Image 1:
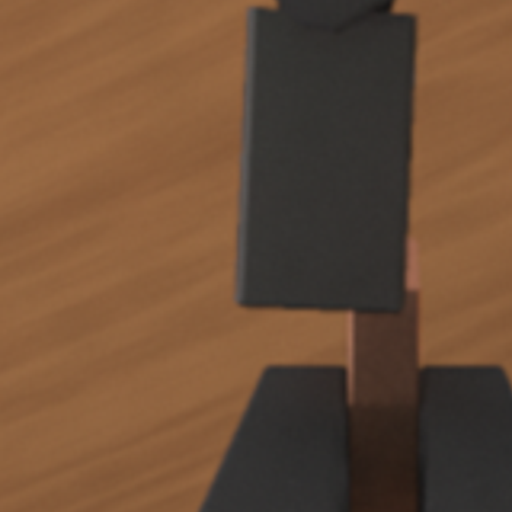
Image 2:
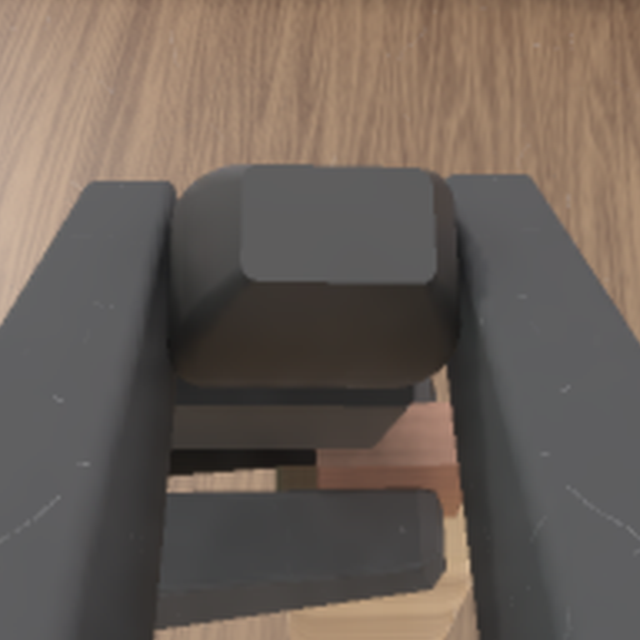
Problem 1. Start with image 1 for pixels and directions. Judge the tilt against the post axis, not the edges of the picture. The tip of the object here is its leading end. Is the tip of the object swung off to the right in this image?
No.
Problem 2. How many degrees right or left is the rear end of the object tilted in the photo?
3° right.
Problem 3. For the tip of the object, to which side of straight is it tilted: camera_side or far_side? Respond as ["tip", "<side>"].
["tip", "camera_side"]
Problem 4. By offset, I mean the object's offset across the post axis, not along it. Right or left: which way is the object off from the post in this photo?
It's off to the left.
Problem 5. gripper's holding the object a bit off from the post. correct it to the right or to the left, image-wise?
to the right
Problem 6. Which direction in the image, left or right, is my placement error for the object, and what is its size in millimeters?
Left, 3.7 mm
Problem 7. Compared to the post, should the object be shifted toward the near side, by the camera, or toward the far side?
Toward the far side, 9.5 mm.
